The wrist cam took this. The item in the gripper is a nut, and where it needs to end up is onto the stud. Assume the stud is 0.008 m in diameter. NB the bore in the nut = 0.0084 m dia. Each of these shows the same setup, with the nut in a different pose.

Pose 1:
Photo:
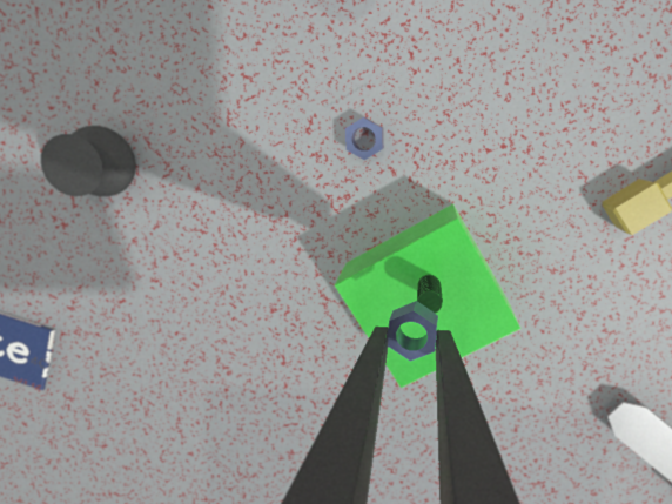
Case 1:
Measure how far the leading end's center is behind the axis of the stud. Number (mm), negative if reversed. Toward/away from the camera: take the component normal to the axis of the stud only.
2.0
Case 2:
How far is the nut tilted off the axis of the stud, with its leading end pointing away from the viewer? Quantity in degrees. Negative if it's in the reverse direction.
0
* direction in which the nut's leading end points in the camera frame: [0.13, -0.21, 0.97]

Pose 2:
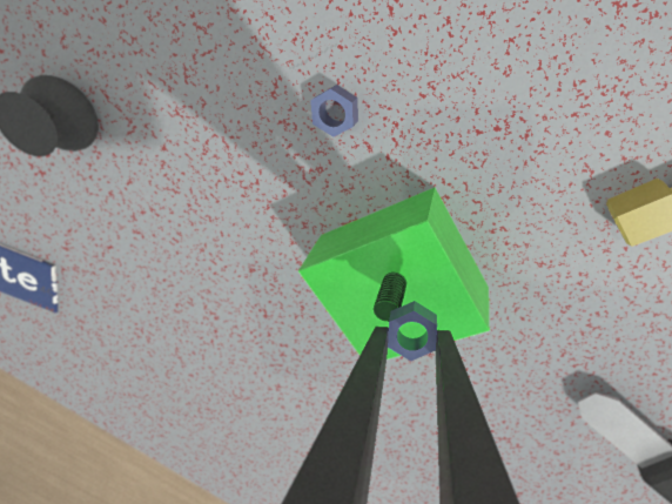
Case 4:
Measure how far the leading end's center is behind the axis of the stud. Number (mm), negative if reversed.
0.2
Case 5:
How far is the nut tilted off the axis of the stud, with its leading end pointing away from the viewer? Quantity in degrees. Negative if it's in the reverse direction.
16
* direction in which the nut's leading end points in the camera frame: [0.03, -0.22, 0.98]

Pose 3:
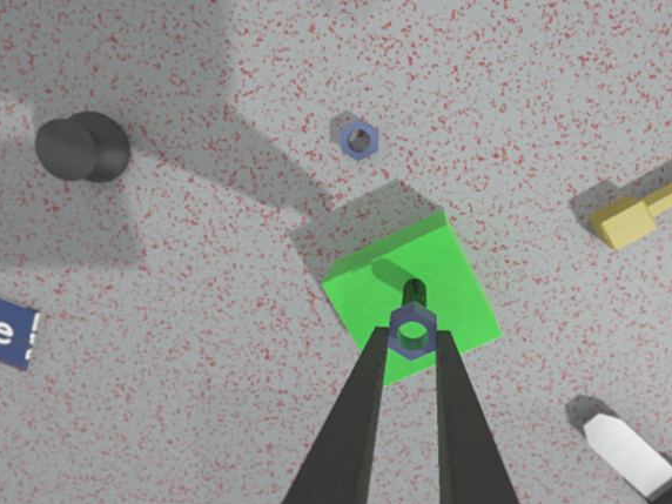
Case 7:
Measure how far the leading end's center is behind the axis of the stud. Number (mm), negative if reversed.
0.0
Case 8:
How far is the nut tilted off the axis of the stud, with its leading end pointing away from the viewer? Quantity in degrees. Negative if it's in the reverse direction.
0
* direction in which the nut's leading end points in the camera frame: [0.03, -0.22, 0.98]

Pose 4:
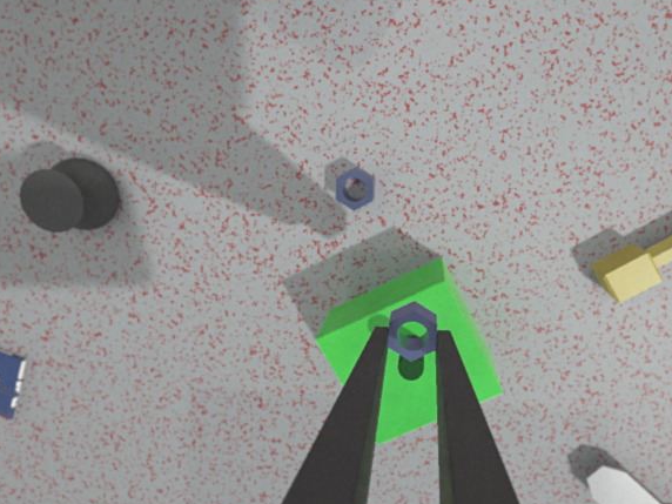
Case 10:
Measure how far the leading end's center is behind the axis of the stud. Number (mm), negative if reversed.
-15.9
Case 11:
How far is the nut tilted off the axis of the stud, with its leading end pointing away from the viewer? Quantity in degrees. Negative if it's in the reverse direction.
0
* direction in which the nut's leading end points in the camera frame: [0.03, -0.21, 0.98]

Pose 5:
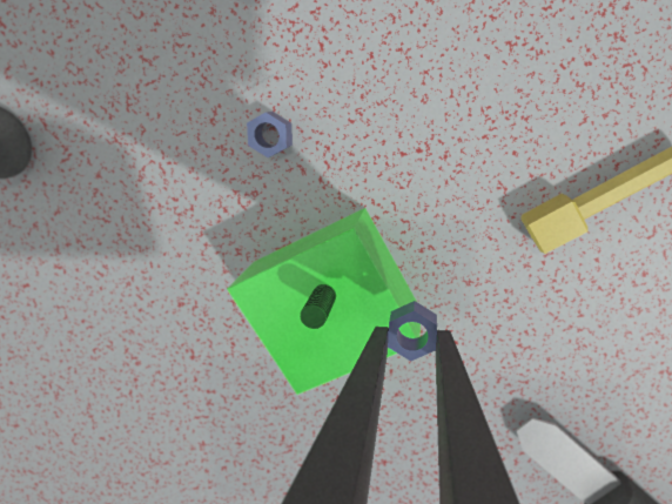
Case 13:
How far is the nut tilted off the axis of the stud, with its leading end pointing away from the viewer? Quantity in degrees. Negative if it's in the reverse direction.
4
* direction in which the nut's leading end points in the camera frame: [0.03, -0.22, 0.98]

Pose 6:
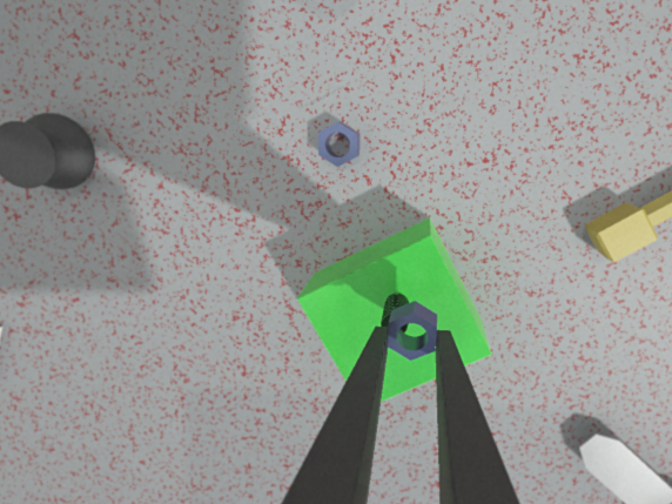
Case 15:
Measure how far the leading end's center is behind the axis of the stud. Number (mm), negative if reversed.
-1.6
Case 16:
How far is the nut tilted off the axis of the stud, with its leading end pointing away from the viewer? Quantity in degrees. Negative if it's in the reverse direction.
-5
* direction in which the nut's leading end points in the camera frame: [0.08, -0.30, 0.95]

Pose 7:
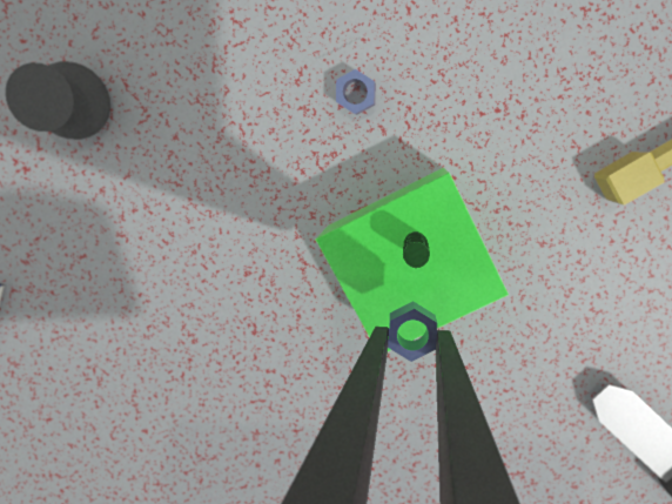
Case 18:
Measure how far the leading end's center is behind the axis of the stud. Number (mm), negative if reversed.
19.2
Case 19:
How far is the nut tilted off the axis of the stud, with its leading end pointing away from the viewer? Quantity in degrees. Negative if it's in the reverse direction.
3
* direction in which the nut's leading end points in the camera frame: [-0.04, -0.10, 0.99]

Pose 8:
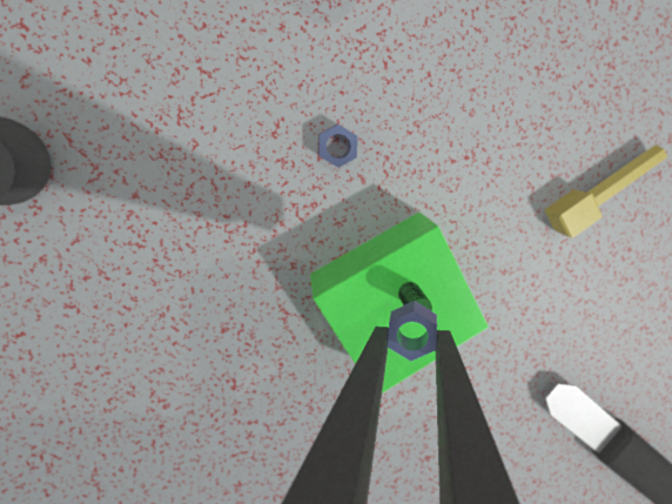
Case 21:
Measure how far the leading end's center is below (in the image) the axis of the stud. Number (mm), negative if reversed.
-1.5
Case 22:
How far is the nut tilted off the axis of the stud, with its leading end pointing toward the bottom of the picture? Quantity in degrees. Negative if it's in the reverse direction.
0
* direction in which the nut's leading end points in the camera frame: [0.03, -0.22, 0.98]
